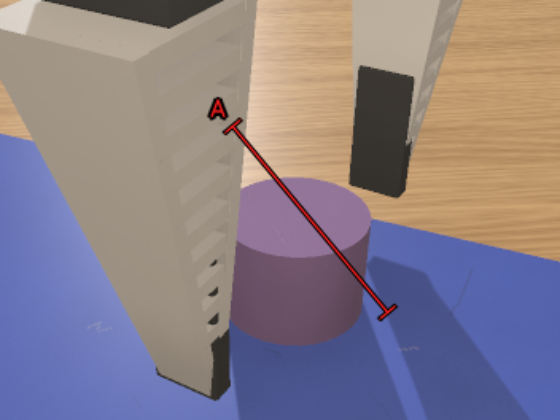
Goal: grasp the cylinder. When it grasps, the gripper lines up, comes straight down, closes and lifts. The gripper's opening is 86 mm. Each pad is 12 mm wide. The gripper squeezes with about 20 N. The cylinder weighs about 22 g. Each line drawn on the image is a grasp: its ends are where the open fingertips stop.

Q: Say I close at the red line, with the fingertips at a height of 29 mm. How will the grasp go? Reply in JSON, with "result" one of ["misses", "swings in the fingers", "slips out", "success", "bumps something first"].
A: {"result": "misses"}
